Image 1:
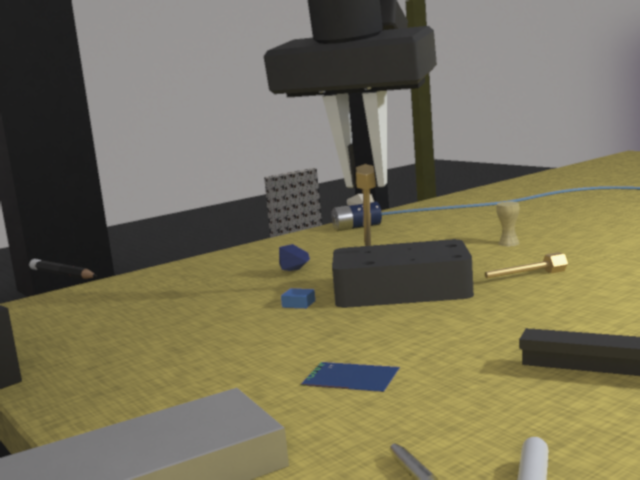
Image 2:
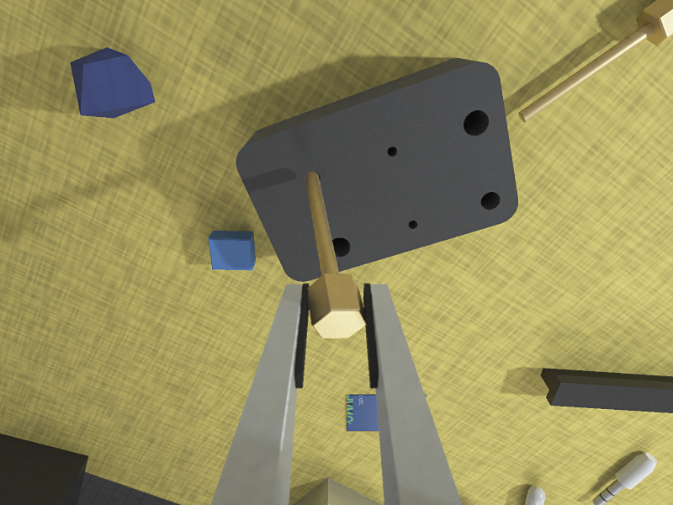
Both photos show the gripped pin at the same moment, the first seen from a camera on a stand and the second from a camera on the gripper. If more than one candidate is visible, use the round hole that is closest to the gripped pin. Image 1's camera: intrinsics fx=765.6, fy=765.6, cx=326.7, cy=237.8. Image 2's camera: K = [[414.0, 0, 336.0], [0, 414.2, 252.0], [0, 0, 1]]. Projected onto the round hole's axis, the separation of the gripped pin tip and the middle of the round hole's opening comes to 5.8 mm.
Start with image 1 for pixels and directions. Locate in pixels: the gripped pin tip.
(367, 244)
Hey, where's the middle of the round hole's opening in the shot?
(367, 252)
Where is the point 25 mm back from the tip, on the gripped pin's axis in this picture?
(366, 218)
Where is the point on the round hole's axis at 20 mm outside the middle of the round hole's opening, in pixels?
(365, 227)
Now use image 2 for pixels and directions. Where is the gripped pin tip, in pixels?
(311, 176)
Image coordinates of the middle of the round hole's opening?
(313, 178)
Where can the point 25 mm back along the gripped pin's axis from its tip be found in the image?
(319, 219)
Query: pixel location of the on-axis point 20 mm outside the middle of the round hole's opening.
(310, 194)
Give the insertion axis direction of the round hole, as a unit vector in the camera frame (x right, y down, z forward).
[0.00, -0.46, 0.89]
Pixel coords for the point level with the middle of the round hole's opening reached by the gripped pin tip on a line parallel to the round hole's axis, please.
(312, 172)
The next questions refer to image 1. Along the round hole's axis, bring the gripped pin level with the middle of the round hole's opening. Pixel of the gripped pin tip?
(368, 251)
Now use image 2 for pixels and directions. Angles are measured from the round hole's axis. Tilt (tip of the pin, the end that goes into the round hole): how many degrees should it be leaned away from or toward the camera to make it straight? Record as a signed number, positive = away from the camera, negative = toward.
17.7°
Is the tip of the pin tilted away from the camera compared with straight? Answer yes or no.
no
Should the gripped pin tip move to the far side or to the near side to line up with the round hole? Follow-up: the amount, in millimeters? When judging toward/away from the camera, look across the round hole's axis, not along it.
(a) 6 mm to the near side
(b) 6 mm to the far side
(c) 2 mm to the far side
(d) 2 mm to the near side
c
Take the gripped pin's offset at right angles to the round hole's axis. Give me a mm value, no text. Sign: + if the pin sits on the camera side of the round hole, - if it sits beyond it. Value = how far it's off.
2
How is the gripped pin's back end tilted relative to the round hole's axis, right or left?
Right
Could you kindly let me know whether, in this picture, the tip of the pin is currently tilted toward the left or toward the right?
The tip is tilted toward the left.
